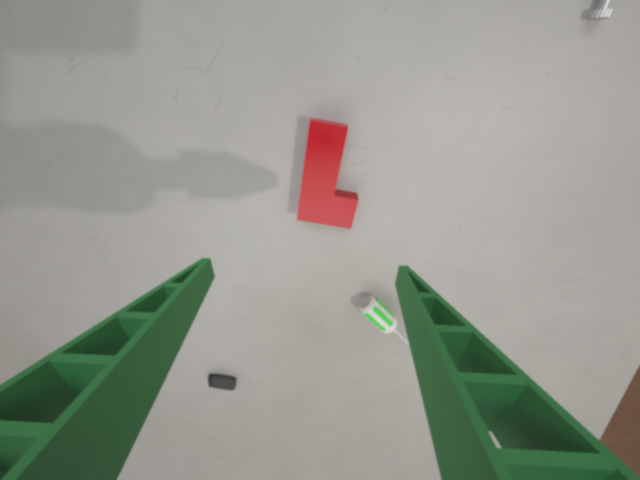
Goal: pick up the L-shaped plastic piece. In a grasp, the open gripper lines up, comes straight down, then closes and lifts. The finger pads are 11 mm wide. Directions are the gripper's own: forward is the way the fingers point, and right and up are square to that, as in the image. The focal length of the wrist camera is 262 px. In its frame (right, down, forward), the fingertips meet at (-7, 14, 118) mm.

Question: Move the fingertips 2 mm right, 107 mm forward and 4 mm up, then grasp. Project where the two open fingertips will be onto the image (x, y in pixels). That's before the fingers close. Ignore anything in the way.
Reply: (266, 181) and (371, 184)

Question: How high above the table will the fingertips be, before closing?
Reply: 12 mm

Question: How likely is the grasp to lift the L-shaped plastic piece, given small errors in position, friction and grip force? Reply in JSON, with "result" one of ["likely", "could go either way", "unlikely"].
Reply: {"result": "likely"}

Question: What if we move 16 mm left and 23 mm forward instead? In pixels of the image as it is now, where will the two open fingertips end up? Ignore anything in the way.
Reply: (200, 239) and (356, 245)

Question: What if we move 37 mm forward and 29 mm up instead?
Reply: (229, 180) and (391, 184)

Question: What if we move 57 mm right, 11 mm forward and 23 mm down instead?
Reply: (336, 292) and (495, 298)

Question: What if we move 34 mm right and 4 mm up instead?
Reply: (286, 263) and (477, 270)

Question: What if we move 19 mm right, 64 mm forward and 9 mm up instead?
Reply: (277, 196) and (407, 200)

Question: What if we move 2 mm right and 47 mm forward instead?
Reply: (246, 220) and (383, 225)

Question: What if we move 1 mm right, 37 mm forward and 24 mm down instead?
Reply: (244, 262) and (378, 267)

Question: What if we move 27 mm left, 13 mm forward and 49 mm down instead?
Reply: (191, 318) and (331, 324)
